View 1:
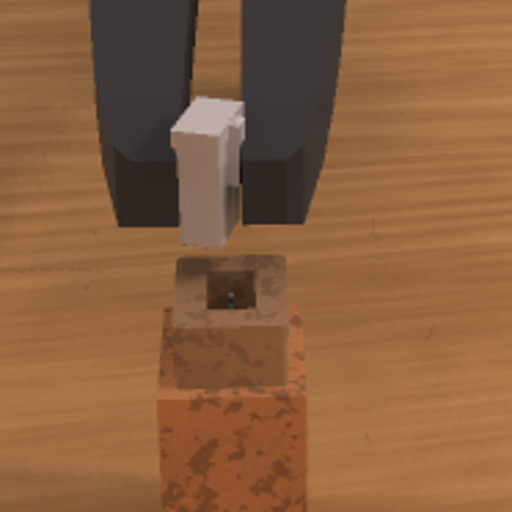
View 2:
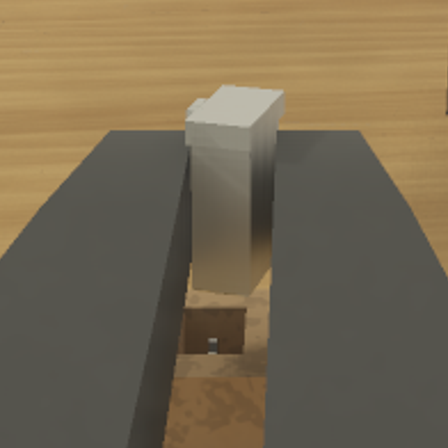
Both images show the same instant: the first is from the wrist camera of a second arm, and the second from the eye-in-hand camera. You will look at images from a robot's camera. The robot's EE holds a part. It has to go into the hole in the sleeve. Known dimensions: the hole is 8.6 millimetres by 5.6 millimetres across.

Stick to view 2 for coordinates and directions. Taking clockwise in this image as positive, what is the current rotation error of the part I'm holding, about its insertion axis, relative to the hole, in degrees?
+16°
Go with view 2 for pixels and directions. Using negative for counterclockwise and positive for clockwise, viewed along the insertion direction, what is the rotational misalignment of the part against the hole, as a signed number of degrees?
+16°
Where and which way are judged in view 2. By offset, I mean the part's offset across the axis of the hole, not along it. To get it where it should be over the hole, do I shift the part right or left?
left
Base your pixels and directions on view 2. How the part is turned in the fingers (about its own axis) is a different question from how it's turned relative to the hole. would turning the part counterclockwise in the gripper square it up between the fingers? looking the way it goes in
yes
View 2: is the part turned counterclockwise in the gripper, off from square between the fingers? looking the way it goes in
no
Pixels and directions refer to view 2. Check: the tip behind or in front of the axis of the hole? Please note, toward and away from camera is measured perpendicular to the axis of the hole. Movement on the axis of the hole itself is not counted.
In front
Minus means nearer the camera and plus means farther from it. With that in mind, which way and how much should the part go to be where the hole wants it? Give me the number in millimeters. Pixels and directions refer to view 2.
+3 mm
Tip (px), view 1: (211, 231)
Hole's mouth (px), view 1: (231, 289)
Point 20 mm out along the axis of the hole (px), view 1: (227, 135)
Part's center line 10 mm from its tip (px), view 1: (208, 154)
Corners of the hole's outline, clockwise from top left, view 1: (207, 271), (254, 270), (255, 308), (205, 309)
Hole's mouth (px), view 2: (212, 330)
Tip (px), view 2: (236, 275)
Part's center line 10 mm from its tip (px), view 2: (236, 161)
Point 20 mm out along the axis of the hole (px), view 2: (211, 108)
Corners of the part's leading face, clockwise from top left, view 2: (224, 252), (278, 259), (249, 299), (192, 291)
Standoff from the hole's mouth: 6 mm
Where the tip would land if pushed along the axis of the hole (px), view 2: (236, 345)
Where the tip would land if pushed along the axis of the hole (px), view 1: (212, 278)
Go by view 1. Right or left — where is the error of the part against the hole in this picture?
Left
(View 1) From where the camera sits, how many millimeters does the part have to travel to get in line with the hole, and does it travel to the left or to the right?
2 mm, to the right
